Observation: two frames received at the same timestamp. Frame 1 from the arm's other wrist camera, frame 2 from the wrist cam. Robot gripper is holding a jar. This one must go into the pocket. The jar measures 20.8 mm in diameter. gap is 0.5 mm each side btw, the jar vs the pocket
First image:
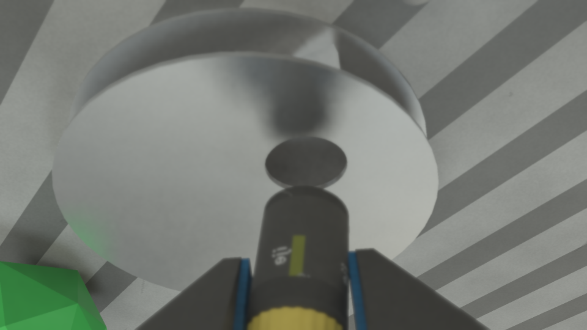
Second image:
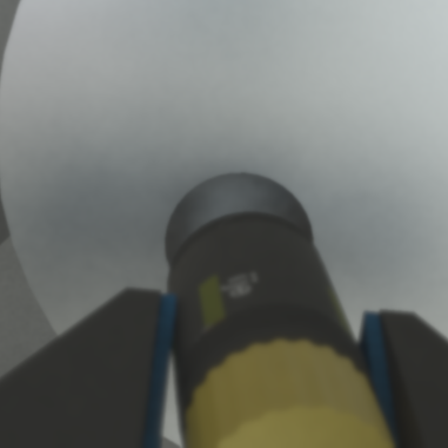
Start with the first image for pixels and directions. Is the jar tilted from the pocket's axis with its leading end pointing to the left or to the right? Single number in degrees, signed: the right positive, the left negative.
6
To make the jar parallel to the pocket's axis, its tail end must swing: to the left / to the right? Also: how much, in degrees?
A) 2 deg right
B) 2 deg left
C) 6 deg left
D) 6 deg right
D
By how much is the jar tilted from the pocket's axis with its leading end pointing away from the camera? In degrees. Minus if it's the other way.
7
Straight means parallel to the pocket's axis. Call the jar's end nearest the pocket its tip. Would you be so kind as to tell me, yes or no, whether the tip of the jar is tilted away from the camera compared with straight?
Yes
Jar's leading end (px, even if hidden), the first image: (306, 210)
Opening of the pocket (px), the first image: (306, 165)
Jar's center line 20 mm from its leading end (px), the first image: (301, 276)
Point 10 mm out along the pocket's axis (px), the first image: (307, 195)
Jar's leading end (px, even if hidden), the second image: (244, 279)
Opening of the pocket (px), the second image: (239, 245)
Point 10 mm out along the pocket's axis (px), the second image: (240, 266)
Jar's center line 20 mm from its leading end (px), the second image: (263, 354)
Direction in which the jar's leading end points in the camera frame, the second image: [-0.12, -0.30, 0.95]
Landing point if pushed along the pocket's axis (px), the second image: (242, 246)
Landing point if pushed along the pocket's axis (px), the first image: (304, 165)
